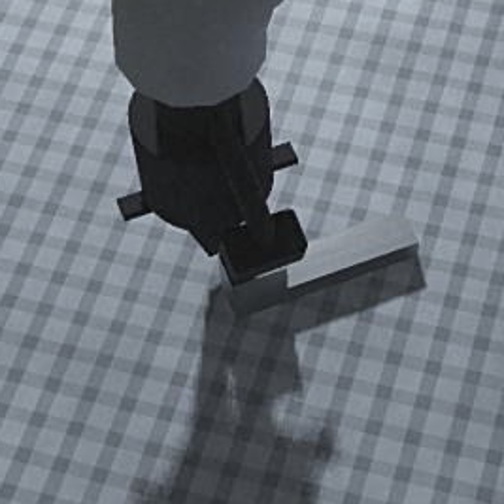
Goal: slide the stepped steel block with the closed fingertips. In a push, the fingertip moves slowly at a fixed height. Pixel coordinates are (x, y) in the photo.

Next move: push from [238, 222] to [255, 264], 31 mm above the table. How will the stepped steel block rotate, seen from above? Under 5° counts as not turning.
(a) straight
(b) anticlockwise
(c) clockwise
b
